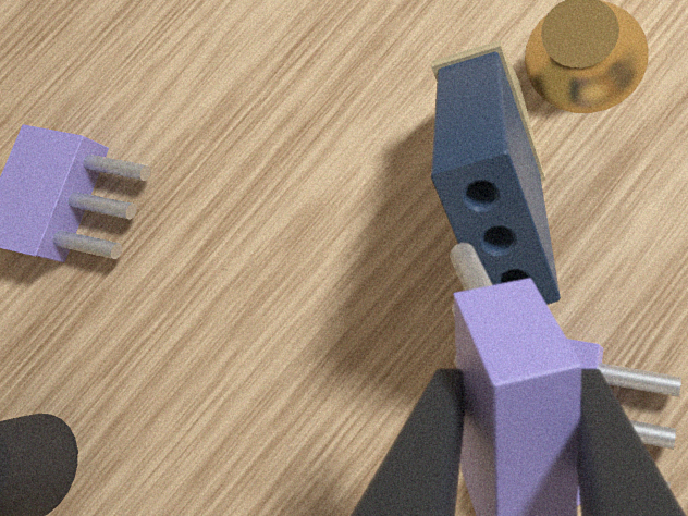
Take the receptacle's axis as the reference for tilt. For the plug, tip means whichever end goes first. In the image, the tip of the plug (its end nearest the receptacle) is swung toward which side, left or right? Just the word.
left
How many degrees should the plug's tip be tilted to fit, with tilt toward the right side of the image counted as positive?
15°
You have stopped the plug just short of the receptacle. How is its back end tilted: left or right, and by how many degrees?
Right, 15°
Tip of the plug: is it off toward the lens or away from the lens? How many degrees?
Away from the lens, 4°
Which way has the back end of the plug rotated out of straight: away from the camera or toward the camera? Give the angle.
Toward the camera, 4°
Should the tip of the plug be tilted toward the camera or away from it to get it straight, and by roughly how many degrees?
Toward the camera, 4°
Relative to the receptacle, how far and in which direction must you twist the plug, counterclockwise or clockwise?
Twist it 17° counterclockwise.
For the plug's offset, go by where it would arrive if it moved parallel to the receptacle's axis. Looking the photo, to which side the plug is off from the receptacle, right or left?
Left
